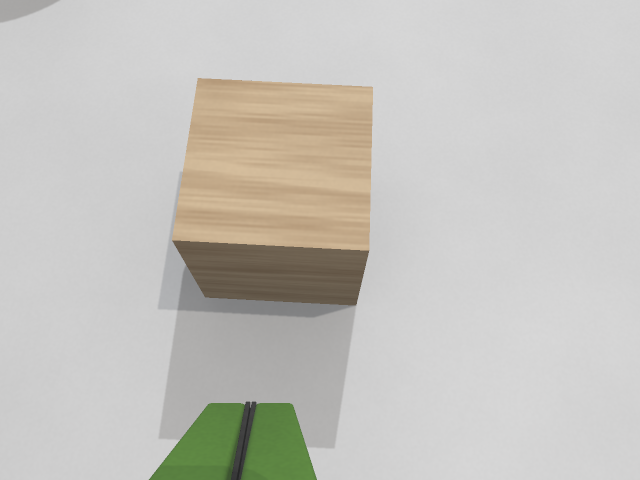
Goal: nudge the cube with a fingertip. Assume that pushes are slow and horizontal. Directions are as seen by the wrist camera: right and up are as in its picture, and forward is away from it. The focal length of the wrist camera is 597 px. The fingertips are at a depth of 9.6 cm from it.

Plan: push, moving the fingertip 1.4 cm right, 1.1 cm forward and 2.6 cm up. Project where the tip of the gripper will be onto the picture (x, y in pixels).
(334, 252)

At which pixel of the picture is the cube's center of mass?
(282, 200)

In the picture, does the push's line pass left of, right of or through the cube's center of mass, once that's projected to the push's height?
Right of it

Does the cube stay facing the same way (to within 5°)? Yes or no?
No

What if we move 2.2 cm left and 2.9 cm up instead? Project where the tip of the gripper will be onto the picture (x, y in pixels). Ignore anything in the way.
(111, 235)

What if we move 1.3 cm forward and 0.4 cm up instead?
(259, 372)

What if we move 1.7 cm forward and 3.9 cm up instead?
(261, 180)

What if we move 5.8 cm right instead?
(615, 414)

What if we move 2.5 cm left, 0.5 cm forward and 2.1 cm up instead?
(103, 283)

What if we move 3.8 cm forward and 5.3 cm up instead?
(271, 129)
